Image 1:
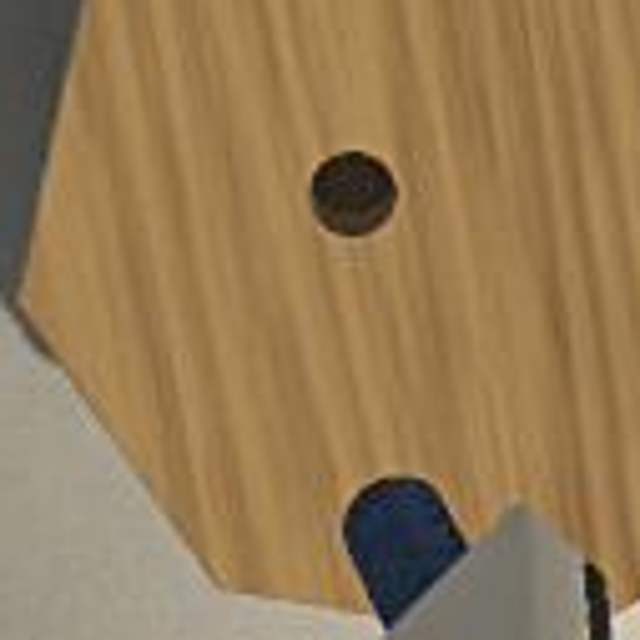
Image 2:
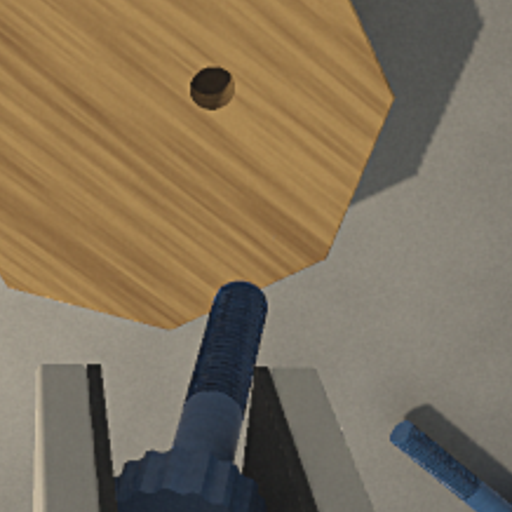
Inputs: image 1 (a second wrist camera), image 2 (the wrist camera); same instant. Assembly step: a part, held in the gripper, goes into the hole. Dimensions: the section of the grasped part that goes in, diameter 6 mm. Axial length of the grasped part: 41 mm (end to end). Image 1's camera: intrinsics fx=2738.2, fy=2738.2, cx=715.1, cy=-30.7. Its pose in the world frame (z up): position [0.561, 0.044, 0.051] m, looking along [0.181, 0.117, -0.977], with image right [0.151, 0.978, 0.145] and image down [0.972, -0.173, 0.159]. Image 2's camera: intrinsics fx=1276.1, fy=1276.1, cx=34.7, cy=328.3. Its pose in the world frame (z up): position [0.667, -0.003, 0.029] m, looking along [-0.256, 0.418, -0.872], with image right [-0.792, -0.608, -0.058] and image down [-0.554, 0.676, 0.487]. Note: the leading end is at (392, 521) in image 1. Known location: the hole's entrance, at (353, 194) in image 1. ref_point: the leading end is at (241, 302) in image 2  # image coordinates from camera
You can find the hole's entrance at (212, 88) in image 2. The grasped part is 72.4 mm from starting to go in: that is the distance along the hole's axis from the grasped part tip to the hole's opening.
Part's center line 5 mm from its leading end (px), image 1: (413, 561)
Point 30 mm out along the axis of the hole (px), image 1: (359, 296)
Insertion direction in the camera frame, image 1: [-0.14, -0.16, 0.98]
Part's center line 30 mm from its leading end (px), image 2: (198, 472)
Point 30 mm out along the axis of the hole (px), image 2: (226, 158)
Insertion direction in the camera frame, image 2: [0.06, -0.49, 0.87]
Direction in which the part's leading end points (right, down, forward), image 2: [0.26, -0.53, 0.81]
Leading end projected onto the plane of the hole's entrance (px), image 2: (203, 88)
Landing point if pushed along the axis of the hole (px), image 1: (366, 205)
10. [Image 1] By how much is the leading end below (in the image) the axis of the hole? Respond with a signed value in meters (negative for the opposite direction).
+0.001
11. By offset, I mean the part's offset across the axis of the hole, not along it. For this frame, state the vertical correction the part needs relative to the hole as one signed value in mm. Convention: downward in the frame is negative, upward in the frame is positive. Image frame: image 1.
+1 mm
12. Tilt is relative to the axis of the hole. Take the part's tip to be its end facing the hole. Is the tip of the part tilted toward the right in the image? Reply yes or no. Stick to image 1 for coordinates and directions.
no
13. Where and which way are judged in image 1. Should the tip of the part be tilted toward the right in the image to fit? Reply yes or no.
yes
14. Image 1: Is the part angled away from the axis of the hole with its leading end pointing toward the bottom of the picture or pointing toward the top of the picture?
Up
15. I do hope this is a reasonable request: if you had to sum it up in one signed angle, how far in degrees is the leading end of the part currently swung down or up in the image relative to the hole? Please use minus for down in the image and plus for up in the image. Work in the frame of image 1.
+5°
